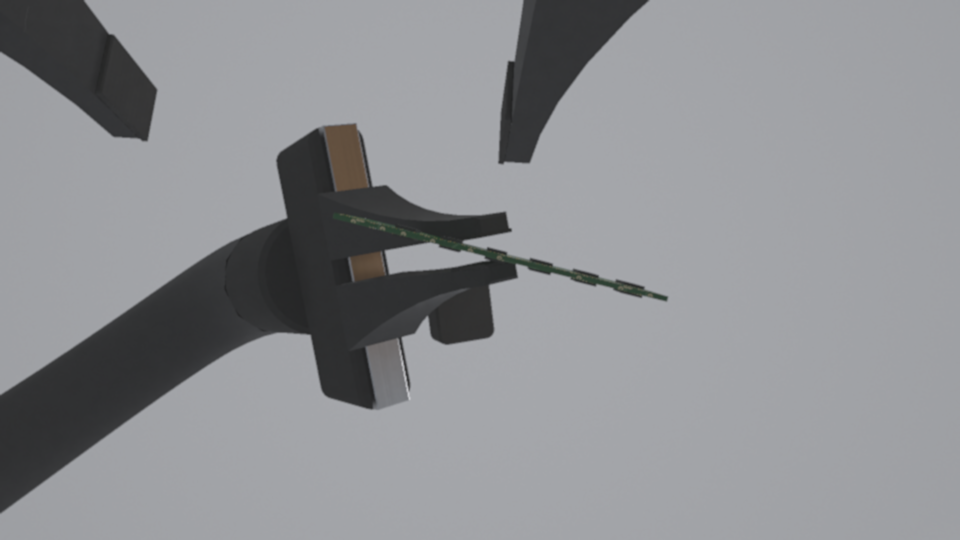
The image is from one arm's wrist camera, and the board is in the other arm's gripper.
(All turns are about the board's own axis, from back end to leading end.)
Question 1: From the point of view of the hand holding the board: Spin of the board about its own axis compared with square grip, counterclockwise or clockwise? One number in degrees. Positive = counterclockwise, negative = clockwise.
+24.5
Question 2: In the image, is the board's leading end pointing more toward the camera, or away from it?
Toward
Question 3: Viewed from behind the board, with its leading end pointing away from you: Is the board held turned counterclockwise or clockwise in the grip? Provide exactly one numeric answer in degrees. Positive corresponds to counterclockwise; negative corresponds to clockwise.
+24.5
